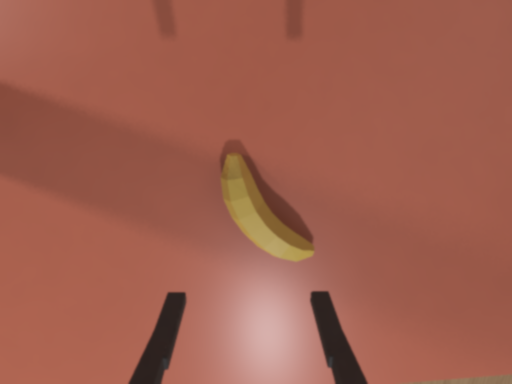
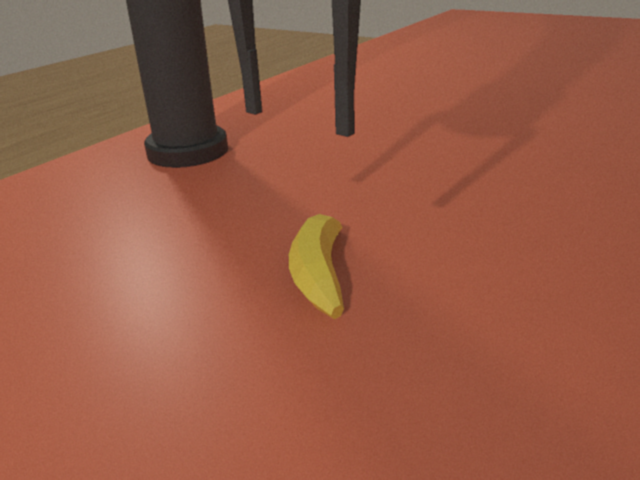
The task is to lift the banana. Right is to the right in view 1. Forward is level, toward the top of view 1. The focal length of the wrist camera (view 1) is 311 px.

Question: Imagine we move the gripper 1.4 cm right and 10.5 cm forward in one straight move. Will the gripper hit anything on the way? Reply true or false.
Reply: false

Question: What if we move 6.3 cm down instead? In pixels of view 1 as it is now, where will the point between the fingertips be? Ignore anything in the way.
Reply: [248, 239]

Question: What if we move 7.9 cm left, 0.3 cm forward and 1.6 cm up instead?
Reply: [88, 315]
